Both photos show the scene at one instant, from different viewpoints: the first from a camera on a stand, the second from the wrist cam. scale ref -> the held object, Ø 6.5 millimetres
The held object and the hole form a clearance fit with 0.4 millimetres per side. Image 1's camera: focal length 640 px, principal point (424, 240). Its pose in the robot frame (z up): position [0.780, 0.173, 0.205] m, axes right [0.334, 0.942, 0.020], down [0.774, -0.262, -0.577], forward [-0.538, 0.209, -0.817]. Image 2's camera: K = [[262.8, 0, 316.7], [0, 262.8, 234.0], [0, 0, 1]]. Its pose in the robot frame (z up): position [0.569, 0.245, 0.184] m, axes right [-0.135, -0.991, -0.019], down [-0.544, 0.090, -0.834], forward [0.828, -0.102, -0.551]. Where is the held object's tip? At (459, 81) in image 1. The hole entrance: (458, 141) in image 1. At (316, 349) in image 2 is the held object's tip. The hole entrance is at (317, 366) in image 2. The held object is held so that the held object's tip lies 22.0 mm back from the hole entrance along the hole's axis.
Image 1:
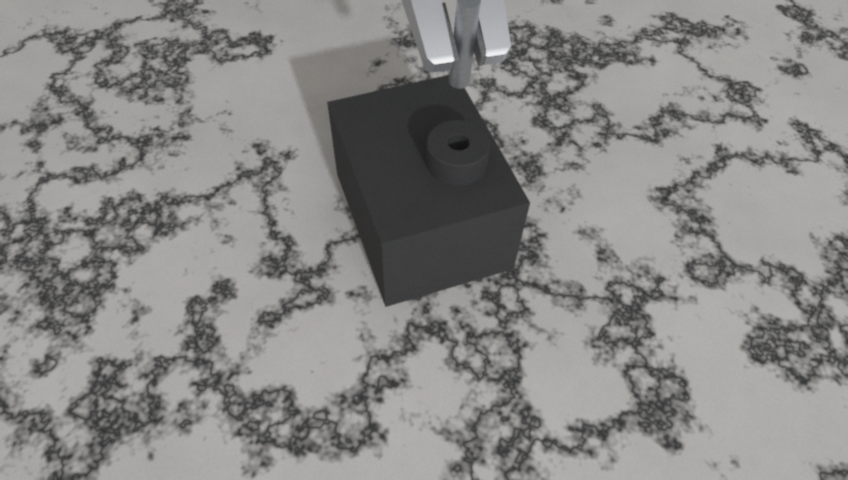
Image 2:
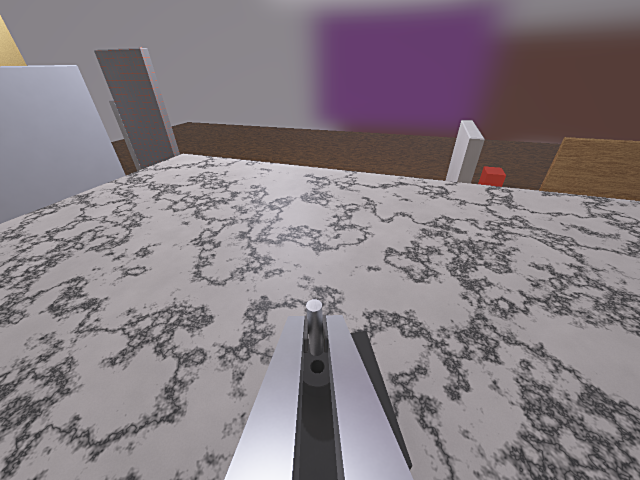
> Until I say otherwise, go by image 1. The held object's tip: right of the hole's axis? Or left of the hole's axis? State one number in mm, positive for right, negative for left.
-1
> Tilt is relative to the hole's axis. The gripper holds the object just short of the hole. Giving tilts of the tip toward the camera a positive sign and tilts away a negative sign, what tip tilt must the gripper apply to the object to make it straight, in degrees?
+2°
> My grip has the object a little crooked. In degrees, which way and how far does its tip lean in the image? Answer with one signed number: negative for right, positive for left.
2°
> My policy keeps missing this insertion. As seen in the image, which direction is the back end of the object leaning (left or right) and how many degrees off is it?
Right, 2 degrees
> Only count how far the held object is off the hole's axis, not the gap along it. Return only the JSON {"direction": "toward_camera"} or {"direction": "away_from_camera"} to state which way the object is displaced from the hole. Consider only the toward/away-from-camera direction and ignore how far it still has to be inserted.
{"direction": "away_from_camera"}
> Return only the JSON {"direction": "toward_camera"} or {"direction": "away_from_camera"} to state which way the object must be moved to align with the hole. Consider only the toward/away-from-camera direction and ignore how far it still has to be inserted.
{"direction": "toward_camera"}
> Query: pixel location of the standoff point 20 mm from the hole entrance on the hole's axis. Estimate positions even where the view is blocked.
(462, 95)
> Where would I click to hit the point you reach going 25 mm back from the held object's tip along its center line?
(467, 12)
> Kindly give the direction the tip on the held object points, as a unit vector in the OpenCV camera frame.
[-0.04, 0.55, 0.84]
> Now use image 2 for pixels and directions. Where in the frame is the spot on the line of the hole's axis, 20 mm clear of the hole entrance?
(316, 343)
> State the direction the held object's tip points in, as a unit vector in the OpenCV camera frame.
[0.04, 0.85, 0.52]
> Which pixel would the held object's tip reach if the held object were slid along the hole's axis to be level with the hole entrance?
(317, 375)
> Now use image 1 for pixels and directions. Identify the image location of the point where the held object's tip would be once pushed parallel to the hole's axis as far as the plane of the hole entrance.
(455, 132)
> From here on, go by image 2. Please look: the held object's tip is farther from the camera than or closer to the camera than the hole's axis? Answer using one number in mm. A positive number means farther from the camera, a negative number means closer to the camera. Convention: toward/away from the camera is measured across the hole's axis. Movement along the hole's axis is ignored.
-5
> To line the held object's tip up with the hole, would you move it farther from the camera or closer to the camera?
farther
